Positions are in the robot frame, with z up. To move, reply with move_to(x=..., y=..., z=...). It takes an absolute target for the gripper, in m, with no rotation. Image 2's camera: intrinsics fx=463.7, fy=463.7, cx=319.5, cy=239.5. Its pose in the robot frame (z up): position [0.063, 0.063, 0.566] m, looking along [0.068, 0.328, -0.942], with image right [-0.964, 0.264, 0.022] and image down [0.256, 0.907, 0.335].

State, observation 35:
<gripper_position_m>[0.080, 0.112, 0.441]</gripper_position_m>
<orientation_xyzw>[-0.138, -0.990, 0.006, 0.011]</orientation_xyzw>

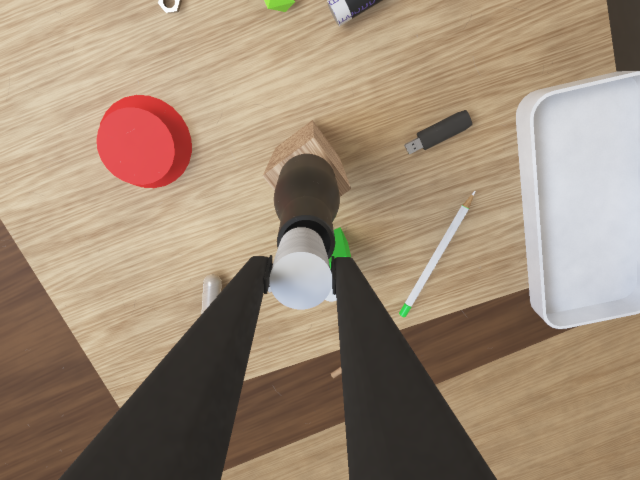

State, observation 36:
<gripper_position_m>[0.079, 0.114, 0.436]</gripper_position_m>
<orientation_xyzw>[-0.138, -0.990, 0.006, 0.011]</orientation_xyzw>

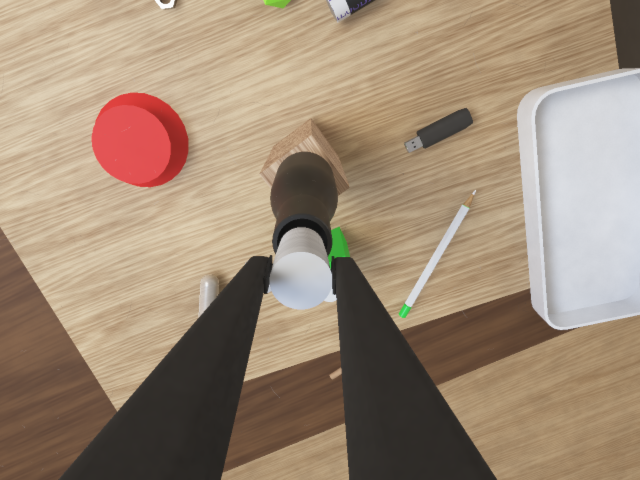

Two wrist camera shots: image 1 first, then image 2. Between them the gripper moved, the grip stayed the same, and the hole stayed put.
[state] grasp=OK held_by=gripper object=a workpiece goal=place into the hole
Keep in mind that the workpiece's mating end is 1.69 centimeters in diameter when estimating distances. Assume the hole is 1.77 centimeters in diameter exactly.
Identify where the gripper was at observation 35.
[0.080, 0.112, 0.441]

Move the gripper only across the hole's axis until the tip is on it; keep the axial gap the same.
move_to(x=0.079, y=0.114, z=0.436)
